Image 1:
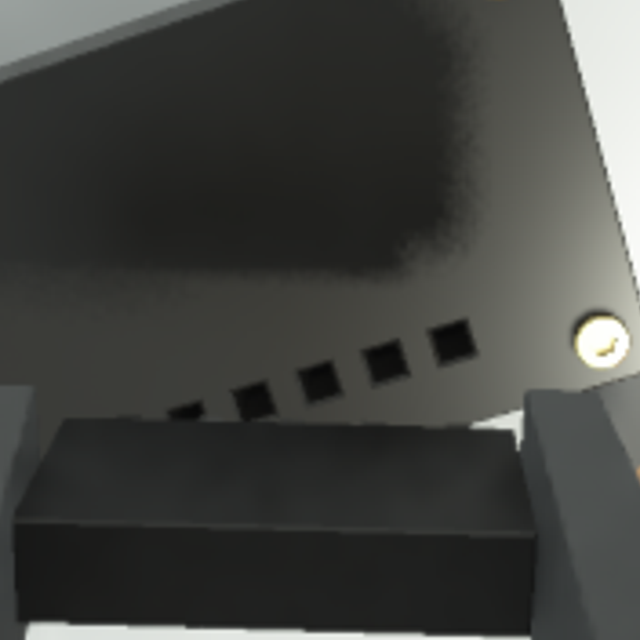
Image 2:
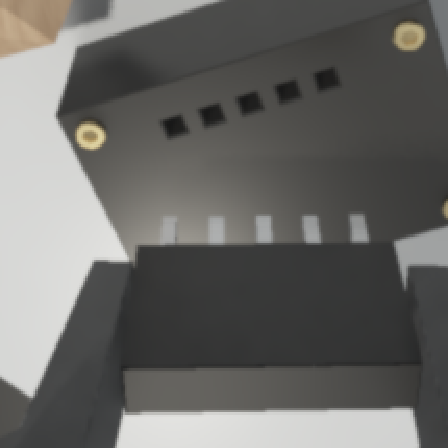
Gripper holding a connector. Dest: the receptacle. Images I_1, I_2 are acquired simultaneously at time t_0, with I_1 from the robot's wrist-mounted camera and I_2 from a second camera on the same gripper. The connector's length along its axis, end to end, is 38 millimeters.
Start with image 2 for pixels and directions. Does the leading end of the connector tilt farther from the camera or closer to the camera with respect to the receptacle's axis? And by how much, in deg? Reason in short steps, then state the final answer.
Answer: If it were straight, the connector would be seen about 37° from end-on
It's seen about 37° from end-on
Its tail end leans 37 - 37 = 0°
=> 0°
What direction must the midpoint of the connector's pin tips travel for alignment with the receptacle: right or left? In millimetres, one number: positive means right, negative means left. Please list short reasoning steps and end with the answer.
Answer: Leading end at (263, 221), receptacle at (249, 104)
Gap along the axis ≈ 32.4 mm
Pushed straight in, it lands at (258, 124)
Its miss has a component of 7.2 px right
Scale that way ≈ 4.99 px/mm
Offset = 7.2 / 4.99 = 1.4 mm
=> -1.4
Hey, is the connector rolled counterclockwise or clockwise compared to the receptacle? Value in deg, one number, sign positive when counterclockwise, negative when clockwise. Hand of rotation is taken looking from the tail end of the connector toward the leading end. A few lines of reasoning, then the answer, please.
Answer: Across its leading end, its midline runs from (163, 222) to (362, 220)
Matched to the receptacle, that would run from (169, 248) to (359, 193)
So it's rolled about 19° clockwise
=> -19
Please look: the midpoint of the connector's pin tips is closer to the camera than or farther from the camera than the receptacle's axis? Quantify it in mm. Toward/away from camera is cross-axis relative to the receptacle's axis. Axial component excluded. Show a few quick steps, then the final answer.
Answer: Image 2: leading end at (263, 221), receptacle at (249, 104)
Image 1: leading end at (292, 430), receptacle at (318, 384)
Let g be the gap along the axis, d the offset away from image 2's camera, and s the offset to the right in image 2
s ≈ 1.4 mm
In image 2 it looks 20.2 mm out along the axis: 0.5 g + 0.87 d - 0.01 s = 20.2
In image 1 it looks 4.8 mm out along the axis: 0.28 g - 0.95 d + 0.12 s = 4.8
Solving: g = 32.3 mm, d = 4.7 mm
=> 4.7 mm farther
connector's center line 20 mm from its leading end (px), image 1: (283, 500)
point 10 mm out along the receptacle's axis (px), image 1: (316, 409)
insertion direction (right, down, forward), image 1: [0.06, -0.36, 0.93]
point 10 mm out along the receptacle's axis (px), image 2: (250, 130)
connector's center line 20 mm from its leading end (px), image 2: (267, 300)
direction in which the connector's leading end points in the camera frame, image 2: [-0.03, -0.51, 0.86]
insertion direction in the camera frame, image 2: [-0.03, -0.50, 0.86]
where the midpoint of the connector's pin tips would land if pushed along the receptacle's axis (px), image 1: (305, 344)
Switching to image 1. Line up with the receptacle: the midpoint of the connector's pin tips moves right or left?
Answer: right
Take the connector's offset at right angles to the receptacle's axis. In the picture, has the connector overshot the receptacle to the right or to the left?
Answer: It has overshot to the left.
